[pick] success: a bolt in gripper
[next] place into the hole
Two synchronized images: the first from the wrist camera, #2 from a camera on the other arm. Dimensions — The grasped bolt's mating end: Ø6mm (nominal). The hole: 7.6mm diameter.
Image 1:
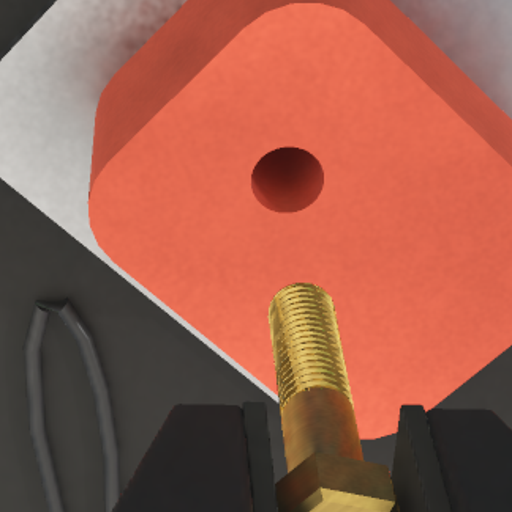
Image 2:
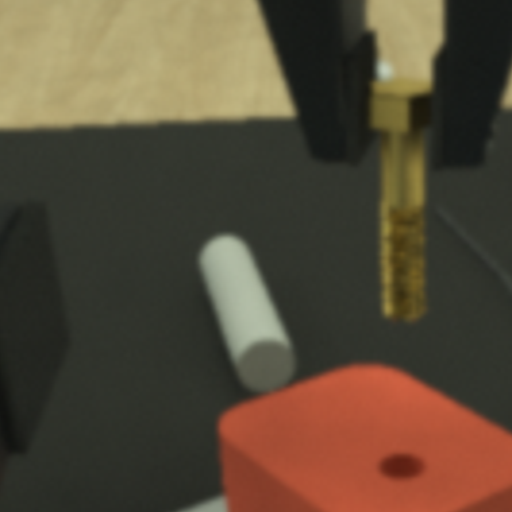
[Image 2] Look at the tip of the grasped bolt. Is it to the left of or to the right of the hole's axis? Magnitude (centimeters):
0.1 cm right
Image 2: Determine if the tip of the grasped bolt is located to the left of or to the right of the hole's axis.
right
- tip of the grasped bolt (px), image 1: [301, 309]
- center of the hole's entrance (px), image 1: [287, 180]
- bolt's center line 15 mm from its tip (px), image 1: [315, 402]
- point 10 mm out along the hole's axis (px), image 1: [295, 224]
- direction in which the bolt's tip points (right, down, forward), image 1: [0.01, -0.53, 0.85]
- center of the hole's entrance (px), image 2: [401, 466]
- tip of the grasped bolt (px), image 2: [404, 312]
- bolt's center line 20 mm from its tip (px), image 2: [403, 181]
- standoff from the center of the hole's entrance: 2.6 cm
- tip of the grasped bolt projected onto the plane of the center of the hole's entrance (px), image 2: [406, 465]
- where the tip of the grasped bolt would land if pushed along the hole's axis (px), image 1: [280, 183]
